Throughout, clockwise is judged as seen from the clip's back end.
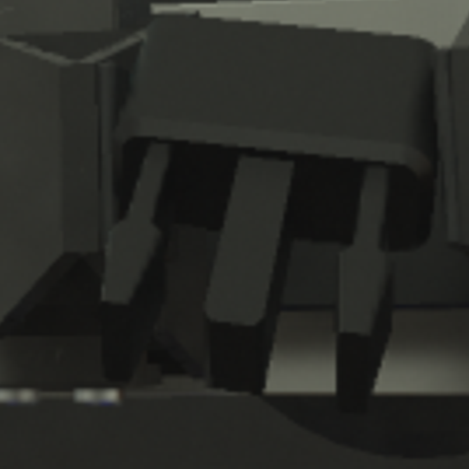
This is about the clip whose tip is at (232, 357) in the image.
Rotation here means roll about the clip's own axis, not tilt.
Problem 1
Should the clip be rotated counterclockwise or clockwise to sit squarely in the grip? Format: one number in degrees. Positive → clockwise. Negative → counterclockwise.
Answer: +7.7
